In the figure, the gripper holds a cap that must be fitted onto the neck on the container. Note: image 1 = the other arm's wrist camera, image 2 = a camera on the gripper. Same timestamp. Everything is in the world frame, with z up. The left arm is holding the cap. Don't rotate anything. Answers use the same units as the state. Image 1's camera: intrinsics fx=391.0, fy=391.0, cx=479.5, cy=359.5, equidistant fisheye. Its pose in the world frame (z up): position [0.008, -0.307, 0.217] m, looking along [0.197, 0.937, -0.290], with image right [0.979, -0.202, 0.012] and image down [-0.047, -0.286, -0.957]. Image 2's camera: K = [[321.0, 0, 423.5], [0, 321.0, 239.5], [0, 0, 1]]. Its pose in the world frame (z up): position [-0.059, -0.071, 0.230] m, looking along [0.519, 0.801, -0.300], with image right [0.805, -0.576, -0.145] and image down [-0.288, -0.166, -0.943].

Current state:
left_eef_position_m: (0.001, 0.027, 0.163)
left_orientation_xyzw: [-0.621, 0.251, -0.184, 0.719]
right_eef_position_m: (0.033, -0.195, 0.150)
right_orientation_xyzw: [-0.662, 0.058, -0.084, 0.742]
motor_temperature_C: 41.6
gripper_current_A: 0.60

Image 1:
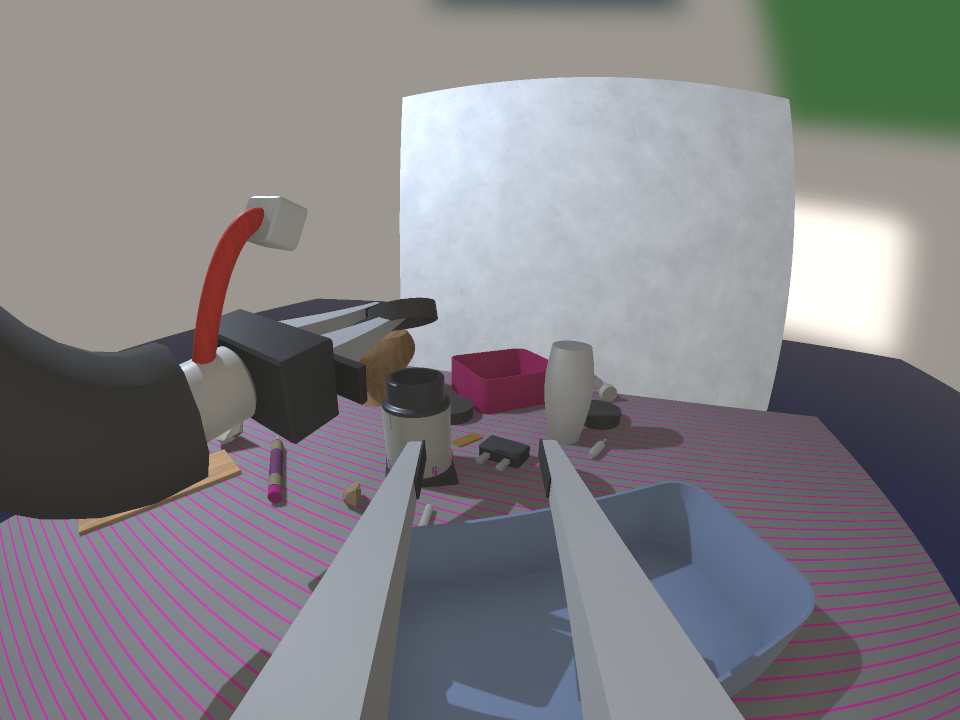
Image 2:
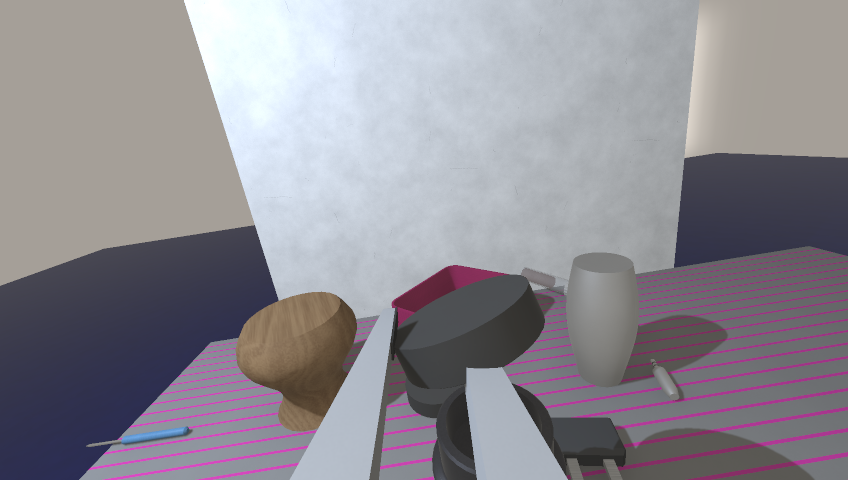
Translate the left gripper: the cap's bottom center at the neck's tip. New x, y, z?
(0.008, 0.029, 0.116)
